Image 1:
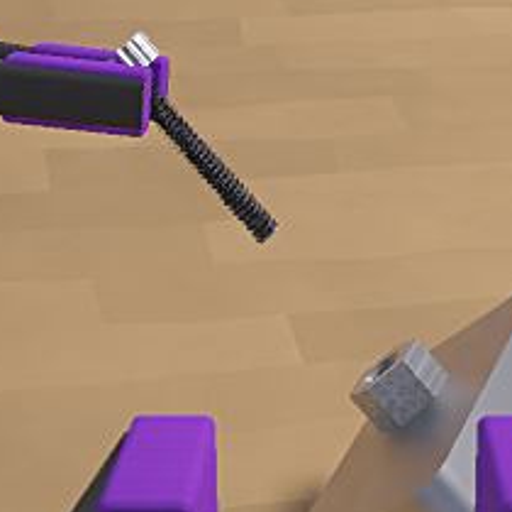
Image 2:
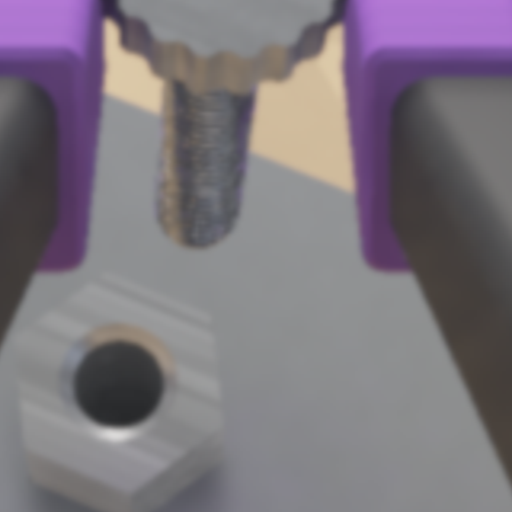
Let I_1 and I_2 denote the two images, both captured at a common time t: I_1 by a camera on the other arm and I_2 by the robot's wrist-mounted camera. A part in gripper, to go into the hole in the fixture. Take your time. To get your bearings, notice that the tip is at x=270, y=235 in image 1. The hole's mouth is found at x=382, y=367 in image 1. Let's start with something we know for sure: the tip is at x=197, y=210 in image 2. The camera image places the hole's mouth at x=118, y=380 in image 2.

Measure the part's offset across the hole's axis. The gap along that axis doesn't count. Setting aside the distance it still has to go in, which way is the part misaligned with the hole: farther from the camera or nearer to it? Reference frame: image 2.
Farther
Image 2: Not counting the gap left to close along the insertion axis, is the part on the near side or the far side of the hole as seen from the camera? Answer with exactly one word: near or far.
far
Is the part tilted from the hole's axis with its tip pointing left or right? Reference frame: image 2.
left
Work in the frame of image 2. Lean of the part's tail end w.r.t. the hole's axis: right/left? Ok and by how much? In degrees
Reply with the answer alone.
3° right
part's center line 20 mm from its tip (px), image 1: x=201, y=157
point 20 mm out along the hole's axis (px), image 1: x=318, y=293
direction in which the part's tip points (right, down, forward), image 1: [0.65, 0.72, 0.24]
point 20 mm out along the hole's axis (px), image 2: x=109, y=304
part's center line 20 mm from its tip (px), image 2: x=208, y=103
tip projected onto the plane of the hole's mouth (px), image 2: x=200, y=360
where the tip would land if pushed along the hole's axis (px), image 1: x=388, y=370
